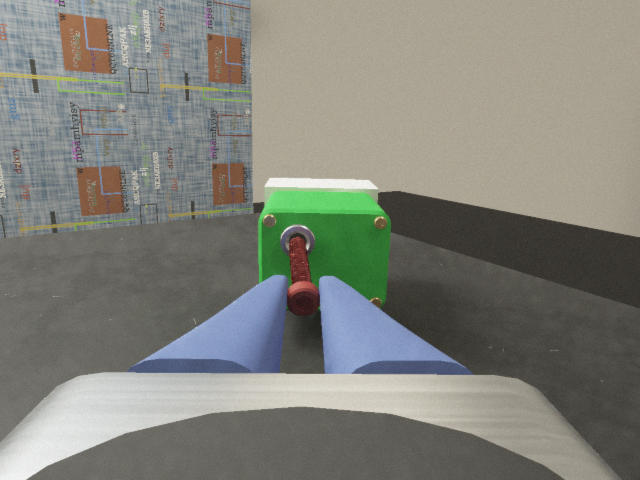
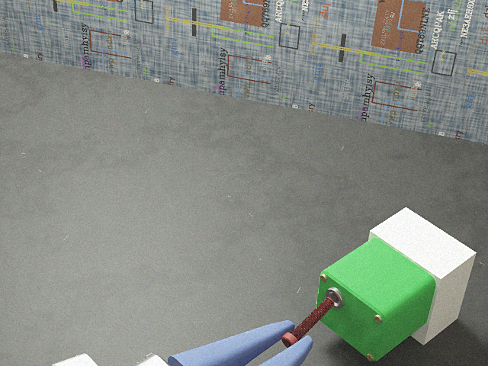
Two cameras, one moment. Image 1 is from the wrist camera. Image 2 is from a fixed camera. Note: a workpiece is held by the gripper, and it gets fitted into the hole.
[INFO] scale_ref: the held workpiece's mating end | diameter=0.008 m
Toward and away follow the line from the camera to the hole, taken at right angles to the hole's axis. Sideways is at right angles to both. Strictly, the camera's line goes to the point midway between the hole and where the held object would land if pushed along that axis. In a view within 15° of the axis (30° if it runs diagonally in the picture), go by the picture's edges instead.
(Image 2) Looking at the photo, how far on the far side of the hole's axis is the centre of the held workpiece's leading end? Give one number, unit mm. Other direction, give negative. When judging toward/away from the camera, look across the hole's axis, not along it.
0
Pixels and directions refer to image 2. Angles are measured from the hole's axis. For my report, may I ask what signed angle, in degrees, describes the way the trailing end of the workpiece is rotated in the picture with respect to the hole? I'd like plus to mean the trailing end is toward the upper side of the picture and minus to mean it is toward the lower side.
-9°
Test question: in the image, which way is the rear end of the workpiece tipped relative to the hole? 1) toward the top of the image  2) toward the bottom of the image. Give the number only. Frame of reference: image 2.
2
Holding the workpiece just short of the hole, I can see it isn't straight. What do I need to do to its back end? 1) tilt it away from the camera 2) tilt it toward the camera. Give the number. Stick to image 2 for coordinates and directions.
2
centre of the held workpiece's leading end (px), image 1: (297, 244)
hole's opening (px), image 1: (297, 242)
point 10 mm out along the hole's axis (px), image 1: (297, 248)
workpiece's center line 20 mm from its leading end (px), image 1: (299, 266)
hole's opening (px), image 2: (333, 299)
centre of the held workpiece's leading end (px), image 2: (330, 301)
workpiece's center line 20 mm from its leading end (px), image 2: (312, 319)
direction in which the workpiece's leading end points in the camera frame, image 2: [0.68, -0.58, 0.45]
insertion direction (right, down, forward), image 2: [0.74, -0.40, 0.55]
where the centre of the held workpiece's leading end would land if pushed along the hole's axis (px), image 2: (333, 299)
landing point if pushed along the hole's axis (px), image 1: (297, 242)
